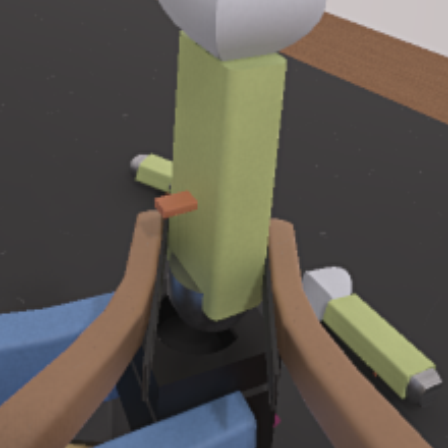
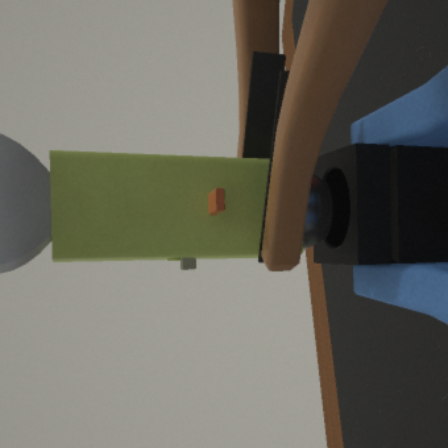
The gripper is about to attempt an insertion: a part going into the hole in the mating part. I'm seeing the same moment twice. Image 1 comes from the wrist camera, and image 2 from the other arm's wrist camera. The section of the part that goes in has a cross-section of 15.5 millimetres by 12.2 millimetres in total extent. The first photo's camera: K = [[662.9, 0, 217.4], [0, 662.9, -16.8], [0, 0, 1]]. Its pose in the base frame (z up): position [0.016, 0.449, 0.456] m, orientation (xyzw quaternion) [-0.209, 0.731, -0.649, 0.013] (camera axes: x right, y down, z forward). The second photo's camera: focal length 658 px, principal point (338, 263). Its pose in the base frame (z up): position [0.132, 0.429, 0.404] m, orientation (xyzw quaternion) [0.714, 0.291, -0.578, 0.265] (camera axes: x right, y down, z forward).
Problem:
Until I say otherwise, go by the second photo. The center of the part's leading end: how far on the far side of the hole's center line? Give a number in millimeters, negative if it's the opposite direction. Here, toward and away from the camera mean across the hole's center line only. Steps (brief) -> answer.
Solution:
The second photo: tip at (321, 210), hole at (333, 207)
The first photo: tip at (210, 305), hole at (197, 317)
Let g be the gap along the axis, d the offset away from the second photo's camera, and s the offset downward in the second photo
s ≈ 0.4 mm
In the second photo it looks 2.4 mm out along the axis: 0.92 g + 0.39 d = 2.4
In the first photo it looks 2.2 mm across the axis (right is positive): 0.93 d - 0.38 s = 2.2
Solving: g = 1.5 mm, d = 2.5 mm
Answer: +2.5

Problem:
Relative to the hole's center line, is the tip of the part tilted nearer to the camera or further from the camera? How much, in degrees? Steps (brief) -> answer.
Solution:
If it were straight, the part would be seen about 68° from end-on
It's seen about 68° from end-on
Its back end leans 68 - 68 = 0°
Answer: 0 degrees

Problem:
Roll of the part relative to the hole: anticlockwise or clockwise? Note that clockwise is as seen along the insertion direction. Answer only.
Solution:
anticlockwise
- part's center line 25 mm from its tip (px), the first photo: (220, 182)
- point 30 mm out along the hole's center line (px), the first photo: (207, 167)
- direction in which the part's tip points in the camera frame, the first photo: [-0.07, 0.96, 0.27]
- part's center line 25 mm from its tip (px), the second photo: (196, 208)
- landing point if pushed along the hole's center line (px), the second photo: (328, 210)
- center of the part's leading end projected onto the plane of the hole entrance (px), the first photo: (209, 312)

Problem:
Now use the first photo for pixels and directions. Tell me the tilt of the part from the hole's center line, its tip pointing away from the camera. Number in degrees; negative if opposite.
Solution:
0

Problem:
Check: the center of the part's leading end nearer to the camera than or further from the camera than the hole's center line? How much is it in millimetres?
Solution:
1.4 mm further

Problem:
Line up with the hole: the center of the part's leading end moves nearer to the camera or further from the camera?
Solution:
nearer
